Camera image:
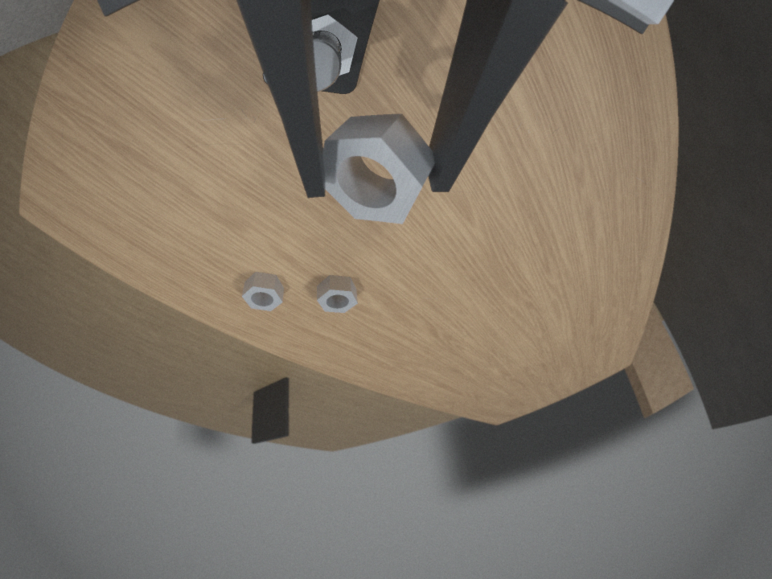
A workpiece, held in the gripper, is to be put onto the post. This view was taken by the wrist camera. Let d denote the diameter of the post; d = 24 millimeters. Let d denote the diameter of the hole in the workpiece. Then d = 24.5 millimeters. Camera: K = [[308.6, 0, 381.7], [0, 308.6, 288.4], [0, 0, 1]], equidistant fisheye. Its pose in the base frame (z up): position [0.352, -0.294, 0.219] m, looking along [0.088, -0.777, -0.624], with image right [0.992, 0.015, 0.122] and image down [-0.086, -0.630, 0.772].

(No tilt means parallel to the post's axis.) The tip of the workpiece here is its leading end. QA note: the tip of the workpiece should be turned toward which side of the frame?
Left
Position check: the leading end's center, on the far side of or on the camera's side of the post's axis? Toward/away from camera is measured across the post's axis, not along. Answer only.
far side
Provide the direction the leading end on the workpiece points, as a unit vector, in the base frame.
[0.49, 0.13, -0.86]
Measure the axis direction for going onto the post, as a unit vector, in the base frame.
[0.00, 0.00, -1.00]
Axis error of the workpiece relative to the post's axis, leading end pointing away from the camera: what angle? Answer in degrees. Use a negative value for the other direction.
-6
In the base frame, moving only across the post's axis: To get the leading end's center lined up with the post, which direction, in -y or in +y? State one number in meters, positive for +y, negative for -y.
0.0376
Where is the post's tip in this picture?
(311, 66)
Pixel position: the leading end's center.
(386, 155)
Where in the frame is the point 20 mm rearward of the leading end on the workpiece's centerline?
(366, 182)
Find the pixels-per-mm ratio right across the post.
2.6
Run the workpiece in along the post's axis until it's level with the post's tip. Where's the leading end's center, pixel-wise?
(382, 143)
